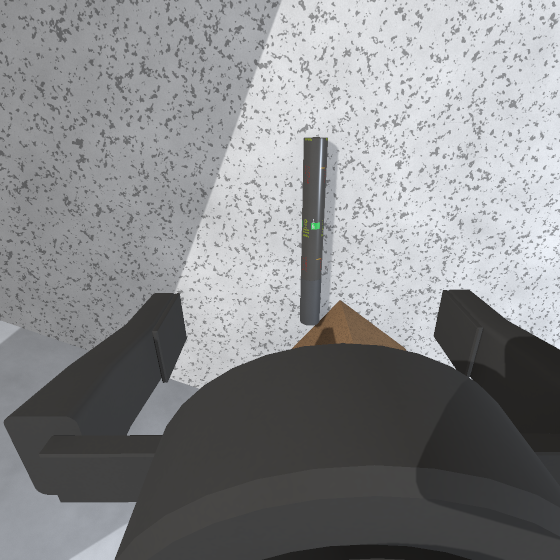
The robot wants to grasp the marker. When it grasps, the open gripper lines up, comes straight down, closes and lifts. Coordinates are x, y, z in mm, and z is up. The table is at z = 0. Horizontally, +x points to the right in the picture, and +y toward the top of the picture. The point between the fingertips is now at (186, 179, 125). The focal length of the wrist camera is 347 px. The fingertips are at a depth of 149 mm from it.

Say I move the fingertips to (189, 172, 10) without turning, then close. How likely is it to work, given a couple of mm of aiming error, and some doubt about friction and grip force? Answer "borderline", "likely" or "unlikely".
borderline

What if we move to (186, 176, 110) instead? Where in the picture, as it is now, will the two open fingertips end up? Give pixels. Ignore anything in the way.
(192, 305) and (423, 303)

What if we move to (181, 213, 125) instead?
(160, 242) and (441, 238)

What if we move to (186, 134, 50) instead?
(220, 316) and (380, 314)
